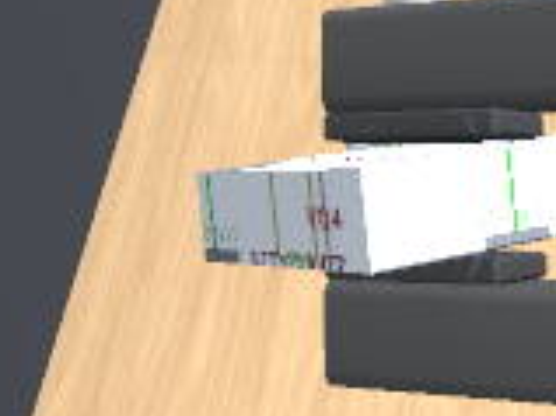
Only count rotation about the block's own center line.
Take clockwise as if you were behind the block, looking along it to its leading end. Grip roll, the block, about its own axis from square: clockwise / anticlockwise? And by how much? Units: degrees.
anticlockwise, 7 deg
